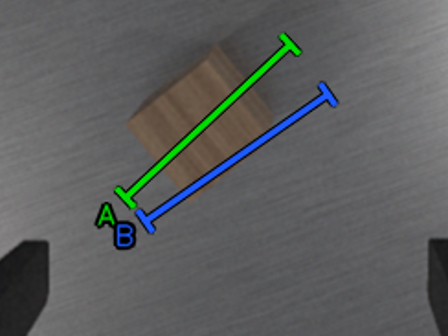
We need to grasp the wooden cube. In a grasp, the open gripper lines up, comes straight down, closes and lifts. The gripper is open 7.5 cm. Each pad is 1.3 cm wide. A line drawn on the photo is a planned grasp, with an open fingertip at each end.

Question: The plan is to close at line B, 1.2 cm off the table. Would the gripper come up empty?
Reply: No
